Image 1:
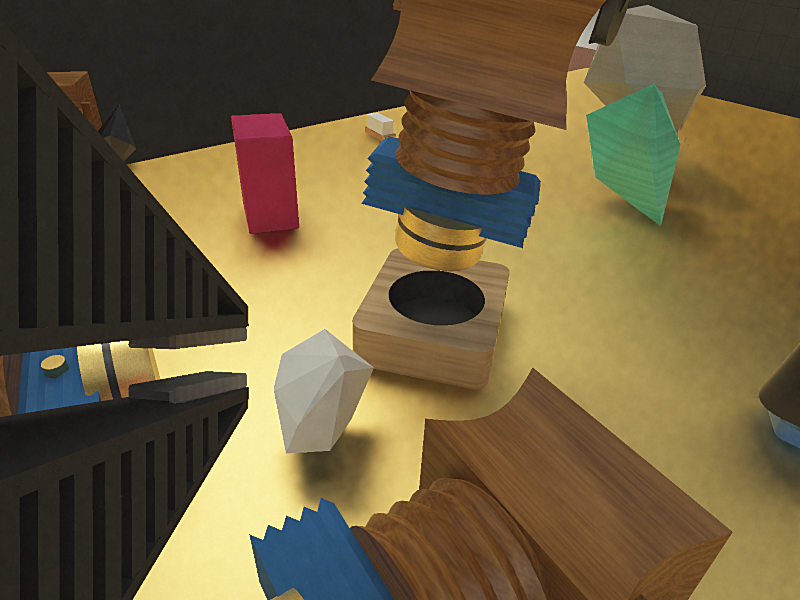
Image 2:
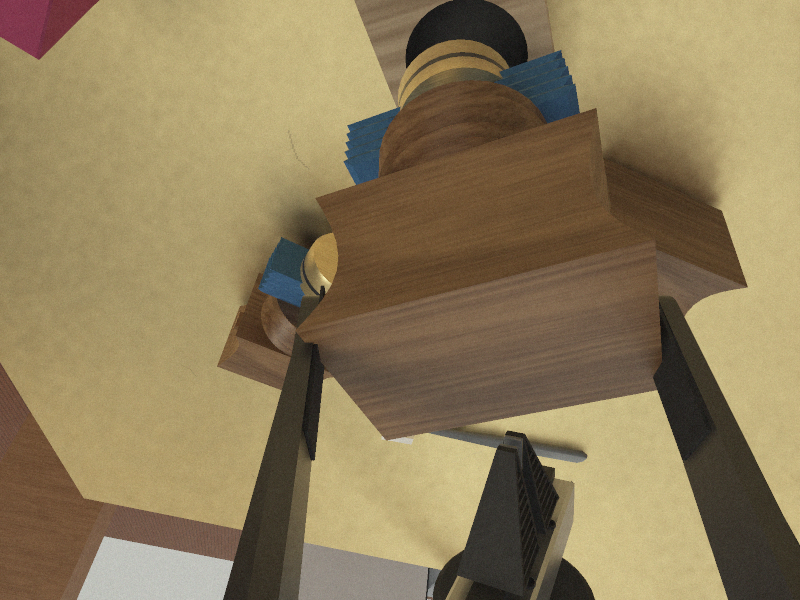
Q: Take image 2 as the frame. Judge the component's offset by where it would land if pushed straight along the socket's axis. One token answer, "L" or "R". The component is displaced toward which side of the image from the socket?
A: L

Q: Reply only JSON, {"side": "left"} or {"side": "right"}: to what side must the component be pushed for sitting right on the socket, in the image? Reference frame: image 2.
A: {"side": "right"}

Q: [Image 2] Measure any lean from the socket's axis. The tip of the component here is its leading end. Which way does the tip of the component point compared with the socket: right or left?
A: Left

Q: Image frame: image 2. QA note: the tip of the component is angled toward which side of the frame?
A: Left

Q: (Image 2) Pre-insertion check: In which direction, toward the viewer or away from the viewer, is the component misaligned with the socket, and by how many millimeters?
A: Toward the viewer, 0.9 mm

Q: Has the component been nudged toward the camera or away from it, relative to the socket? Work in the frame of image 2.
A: Toward it

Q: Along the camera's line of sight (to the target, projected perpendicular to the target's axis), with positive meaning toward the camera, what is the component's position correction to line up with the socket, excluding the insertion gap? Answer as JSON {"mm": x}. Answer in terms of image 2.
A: {"mm": -0.9}

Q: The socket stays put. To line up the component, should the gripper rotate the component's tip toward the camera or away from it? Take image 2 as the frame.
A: Rotate the tip 3.0° toward the camera.

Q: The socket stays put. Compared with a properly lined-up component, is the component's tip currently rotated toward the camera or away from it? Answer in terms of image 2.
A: The tip is rotated 3.0° away from the camera.

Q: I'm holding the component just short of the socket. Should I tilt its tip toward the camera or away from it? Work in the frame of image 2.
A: Toward the camera.
